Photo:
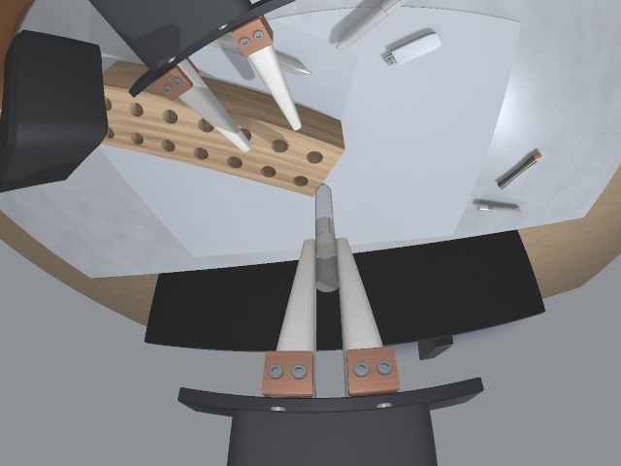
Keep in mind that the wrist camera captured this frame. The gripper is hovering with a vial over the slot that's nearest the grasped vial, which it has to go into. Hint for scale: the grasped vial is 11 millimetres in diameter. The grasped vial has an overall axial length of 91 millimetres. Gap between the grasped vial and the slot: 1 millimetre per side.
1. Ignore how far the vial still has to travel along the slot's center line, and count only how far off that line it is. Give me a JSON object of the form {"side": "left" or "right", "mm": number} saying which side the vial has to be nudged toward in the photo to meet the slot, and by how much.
{"side": "left", "mm": 6}

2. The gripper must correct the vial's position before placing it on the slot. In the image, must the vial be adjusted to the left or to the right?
To the left

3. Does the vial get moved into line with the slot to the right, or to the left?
left

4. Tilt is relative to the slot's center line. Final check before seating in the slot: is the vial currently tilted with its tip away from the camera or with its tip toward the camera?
It is tilted with its tip 15° away from the camera.
